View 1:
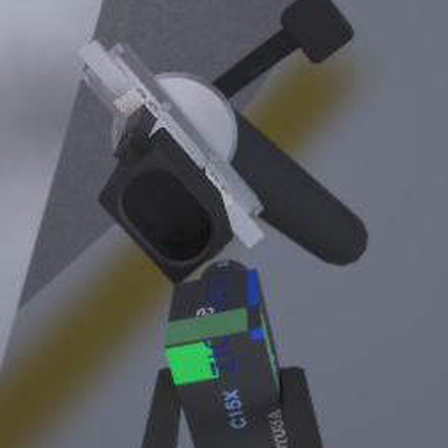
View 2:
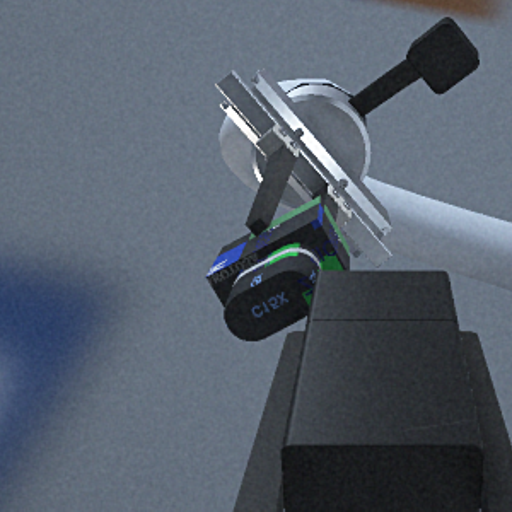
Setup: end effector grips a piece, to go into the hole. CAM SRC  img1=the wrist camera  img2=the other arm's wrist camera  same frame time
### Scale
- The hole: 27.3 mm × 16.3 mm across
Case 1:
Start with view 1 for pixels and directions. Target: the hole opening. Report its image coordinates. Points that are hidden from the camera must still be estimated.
(166, 217)
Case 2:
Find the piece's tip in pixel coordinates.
(231, 299)
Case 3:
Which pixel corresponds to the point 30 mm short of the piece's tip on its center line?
(231, 378)
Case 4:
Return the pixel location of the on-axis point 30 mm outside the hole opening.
(163, 257)
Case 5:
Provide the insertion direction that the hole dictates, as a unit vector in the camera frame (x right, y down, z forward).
[-0.08, -0.13, 0.99]
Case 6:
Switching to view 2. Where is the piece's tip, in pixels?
(271, 306)
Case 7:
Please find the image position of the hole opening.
(382, 308)
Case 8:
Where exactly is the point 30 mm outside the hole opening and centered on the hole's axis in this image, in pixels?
(382, 242)
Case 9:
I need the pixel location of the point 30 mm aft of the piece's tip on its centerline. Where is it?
(283, 257)
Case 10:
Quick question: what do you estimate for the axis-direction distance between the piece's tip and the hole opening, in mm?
2.2 mm
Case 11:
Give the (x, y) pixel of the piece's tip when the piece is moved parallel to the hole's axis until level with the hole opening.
(269, 312)
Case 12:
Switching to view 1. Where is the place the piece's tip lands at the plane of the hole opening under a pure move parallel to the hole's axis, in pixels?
(230, 295)
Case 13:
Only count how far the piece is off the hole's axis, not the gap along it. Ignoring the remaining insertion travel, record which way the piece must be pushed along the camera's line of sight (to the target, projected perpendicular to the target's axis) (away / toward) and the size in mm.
Toward, 23.4 mm
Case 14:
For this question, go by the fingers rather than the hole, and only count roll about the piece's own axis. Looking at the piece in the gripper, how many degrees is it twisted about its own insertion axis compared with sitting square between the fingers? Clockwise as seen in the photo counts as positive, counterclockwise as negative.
-12°
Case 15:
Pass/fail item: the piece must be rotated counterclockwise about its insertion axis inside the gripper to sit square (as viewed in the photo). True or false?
False
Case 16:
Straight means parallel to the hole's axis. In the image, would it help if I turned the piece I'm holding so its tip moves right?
No
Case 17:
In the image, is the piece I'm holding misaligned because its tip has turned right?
Yes
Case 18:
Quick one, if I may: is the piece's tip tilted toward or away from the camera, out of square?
Toward
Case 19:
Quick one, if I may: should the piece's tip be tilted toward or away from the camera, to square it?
Away
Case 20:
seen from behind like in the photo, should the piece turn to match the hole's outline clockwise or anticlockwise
anticlockwise
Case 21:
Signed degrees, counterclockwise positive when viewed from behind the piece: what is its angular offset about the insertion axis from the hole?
-27
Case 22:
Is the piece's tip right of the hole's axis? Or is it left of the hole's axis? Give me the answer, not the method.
Right
